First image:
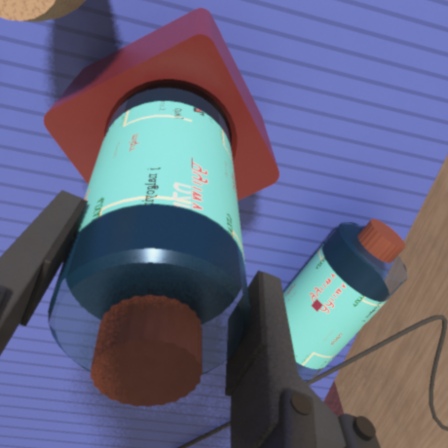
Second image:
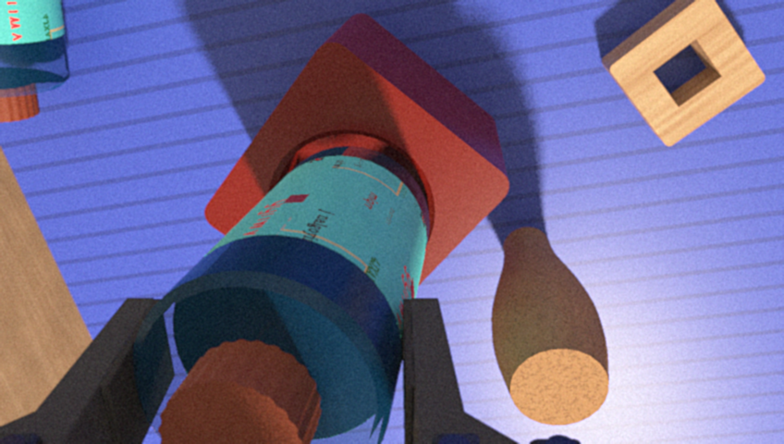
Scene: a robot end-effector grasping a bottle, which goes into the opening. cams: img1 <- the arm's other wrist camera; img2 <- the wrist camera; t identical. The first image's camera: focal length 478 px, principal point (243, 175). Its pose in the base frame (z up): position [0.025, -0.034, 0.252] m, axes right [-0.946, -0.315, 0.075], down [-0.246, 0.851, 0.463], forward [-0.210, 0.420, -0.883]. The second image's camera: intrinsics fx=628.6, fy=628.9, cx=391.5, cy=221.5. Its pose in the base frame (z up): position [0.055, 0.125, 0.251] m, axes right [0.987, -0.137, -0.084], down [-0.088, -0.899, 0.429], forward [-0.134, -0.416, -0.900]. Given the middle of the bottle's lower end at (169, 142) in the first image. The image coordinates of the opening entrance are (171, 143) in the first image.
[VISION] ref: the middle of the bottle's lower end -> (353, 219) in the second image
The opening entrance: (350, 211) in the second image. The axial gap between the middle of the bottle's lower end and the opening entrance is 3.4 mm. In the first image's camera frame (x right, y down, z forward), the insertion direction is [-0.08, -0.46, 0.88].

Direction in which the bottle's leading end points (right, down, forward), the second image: [0.13, -0.35, 0.93]

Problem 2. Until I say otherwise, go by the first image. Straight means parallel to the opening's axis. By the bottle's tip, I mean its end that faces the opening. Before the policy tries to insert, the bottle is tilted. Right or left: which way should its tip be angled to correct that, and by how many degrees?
Right, 2 degrees

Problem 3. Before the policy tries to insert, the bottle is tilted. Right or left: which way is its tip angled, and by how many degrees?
Left, 2 degrees

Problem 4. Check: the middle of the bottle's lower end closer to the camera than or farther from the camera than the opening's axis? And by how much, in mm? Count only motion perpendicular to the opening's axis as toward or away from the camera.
Closer, 2 mm

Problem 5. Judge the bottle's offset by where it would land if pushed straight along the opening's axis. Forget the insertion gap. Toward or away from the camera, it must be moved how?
Away from the camera
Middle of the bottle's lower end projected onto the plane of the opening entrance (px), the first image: (169, 139)
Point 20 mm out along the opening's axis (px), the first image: (168, 165)

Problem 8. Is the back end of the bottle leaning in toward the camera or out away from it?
away

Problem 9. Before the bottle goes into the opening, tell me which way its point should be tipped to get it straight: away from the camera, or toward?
Away

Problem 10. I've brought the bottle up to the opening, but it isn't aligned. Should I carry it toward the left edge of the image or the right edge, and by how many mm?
The right edge, 1 mm

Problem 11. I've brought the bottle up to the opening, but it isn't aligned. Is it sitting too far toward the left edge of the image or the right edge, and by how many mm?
The left edge, 1 mm
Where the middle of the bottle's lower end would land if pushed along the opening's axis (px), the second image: (354, 215)
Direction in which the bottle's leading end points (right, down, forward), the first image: [-0.08, -0.55, 0.83]
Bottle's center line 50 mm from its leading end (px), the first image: (161, 220)
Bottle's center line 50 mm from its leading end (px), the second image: (313, 291)
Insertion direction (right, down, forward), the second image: [0.08, -0.43, 0.90]
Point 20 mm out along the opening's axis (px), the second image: (340, 239)
